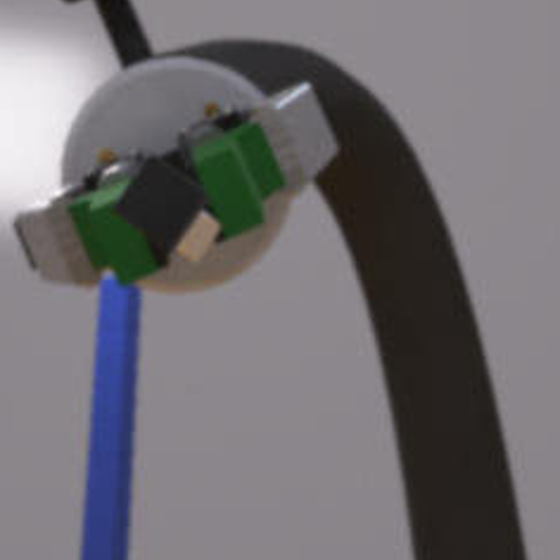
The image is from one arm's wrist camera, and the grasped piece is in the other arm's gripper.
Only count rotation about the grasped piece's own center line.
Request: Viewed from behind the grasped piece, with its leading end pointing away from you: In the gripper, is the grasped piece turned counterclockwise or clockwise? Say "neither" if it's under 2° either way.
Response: Clockwise
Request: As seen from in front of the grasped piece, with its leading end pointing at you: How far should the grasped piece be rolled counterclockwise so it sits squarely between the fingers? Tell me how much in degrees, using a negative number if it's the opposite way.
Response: -32
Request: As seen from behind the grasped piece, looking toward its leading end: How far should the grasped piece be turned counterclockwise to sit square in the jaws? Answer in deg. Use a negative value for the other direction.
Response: 32
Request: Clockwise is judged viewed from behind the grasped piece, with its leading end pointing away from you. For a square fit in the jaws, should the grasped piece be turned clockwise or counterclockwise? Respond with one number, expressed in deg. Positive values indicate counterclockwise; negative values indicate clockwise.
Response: 32
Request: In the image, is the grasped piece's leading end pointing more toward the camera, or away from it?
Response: Toward
